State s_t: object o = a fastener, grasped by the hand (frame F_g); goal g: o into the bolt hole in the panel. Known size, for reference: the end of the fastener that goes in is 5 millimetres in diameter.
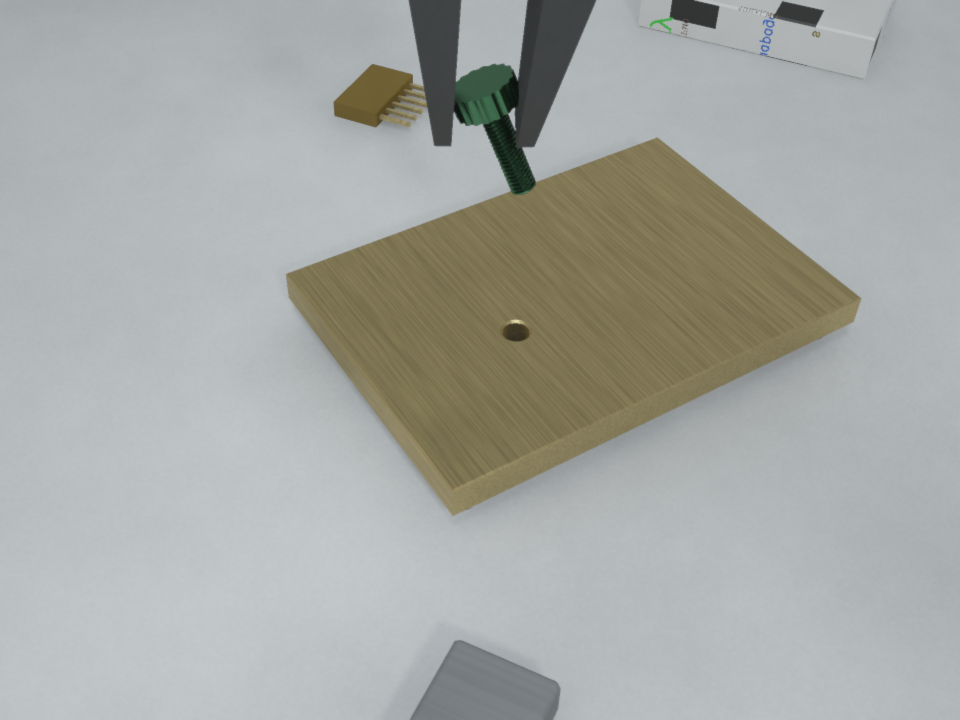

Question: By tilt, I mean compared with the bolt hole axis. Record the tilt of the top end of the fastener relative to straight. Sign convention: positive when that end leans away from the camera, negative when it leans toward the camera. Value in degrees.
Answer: 4°
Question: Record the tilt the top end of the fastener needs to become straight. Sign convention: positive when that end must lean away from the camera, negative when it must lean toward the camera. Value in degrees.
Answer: -4°
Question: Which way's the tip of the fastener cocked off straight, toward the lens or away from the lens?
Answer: Toward
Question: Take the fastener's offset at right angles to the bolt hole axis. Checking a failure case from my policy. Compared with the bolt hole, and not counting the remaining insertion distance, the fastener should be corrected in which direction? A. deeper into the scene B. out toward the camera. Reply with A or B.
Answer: A
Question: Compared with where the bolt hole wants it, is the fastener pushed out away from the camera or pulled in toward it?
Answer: Pulled in
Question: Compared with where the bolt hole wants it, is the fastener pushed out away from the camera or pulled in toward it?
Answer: Pulled in
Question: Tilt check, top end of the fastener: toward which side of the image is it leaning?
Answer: Left
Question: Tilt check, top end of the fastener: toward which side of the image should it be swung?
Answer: Right
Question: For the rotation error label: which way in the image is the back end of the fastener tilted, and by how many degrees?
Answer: Left, 22°
